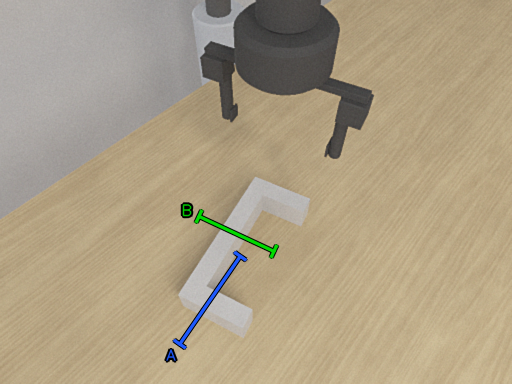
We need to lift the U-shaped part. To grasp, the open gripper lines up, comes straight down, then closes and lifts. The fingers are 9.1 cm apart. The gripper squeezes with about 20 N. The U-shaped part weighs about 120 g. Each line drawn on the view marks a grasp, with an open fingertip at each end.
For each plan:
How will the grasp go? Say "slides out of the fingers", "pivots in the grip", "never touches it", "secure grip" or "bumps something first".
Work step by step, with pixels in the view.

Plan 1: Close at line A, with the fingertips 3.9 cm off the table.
Open fingertips: (179, 344) and (240, 256)
Way in: clear.
Between the pads: nothing. They close 0.9 cm short of it.
Answer: never touches it
